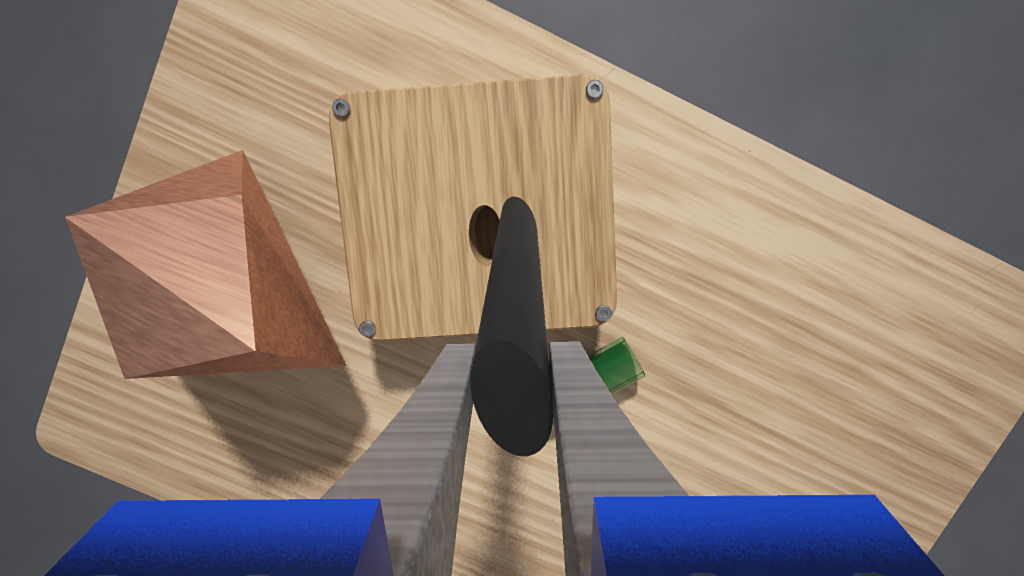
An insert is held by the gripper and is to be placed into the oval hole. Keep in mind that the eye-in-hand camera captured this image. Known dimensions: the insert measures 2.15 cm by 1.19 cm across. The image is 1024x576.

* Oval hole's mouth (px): [485, 236]
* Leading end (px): [519, 226]
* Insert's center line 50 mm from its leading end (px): [517, 279]
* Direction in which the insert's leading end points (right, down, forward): [0.02, -0.38, 0.93]
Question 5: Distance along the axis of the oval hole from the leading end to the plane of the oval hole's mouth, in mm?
Can't tell exactly when looking along the axis: probably 1 to 20 mm. A side view would help.
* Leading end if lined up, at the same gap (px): [484, 237]
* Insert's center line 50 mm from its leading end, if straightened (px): [521, 234]
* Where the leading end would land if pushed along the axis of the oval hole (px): [519, 226]
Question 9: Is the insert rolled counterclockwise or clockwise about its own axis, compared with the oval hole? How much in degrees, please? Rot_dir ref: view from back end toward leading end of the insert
Counterclockwise, 10°
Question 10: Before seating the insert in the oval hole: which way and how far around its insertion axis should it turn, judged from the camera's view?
clockwise 10°
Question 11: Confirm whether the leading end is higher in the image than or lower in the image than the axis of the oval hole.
Higher
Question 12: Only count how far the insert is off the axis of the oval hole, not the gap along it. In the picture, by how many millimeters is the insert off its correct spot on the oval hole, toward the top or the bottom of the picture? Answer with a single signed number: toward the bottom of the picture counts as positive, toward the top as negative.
-3.5 mm
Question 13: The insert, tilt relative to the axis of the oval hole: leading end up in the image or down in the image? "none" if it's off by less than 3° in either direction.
Up
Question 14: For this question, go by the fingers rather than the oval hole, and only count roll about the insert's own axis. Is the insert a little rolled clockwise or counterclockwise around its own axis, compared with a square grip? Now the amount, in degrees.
Counterclockwise, 12°
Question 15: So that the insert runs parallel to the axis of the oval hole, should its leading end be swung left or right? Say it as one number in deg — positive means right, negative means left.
-1
